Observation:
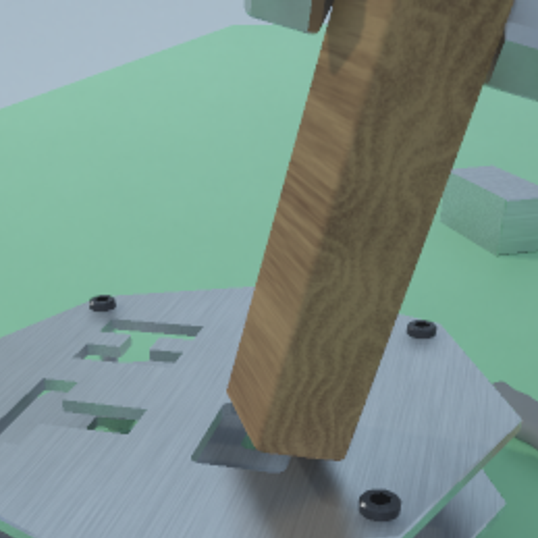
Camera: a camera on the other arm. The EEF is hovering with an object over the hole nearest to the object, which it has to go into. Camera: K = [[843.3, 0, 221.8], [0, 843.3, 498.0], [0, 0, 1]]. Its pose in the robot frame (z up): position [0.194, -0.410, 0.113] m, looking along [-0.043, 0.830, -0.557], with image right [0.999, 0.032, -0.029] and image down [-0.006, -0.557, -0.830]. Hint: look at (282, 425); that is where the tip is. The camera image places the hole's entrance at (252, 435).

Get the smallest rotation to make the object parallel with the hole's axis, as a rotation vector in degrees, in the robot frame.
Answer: [4, -16, 0]

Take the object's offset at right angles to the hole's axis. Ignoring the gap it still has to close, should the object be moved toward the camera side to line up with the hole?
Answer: No

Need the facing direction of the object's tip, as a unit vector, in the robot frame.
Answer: [-0.27, -0.06, -0.96]

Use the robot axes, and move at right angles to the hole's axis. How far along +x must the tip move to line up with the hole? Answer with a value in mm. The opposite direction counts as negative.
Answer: -6

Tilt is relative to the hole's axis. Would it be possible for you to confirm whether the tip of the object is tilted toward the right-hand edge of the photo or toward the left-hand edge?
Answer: It is tilted toward the left-hand edge.

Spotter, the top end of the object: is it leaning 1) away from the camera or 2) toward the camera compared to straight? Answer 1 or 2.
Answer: 1

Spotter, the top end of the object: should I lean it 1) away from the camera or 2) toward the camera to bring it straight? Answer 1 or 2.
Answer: 2

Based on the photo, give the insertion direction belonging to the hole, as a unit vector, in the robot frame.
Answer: [0.00, 0.00, -1.00]

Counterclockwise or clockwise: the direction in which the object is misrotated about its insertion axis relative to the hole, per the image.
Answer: counterclockwise

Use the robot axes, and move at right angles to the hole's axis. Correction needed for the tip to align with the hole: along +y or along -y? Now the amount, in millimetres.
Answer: +y, 5 mm

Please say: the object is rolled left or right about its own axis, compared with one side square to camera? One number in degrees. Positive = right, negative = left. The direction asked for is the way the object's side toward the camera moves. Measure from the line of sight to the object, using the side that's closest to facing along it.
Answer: +24

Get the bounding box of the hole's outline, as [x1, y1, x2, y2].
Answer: [187, 401, 311, 474]

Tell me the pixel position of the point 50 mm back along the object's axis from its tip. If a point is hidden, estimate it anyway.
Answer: (376, 133)

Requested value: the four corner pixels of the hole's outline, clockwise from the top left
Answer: (224, 401), (311, 410), (283, 474), (187, 461)

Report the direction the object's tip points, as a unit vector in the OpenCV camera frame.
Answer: [-0.25, 0.83, 0.50]

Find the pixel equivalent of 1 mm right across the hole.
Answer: 5.3

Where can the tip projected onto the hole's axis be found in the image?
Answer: (251, 412)

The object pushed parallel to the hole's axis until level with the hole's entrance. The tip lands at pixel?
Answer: (282, 448)
